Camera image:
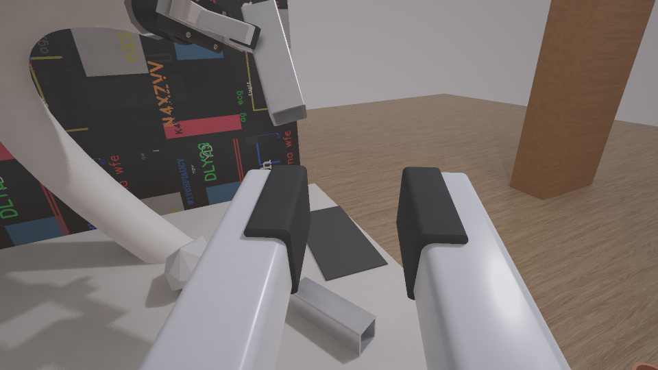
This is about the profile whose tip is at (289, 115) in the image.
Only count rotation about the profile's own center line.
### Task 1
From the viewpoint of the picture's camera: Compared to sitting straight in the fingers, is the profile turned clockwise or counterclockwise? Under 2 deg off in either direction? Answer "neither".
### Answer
clockwise
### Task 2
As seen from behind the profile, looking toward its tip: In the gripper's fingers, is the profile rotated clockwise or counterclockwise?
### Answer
counterclockwise
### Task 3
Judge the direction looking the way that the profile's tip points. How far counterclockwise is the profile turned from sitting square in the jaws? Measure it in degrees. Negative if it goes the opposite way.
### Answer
27.6
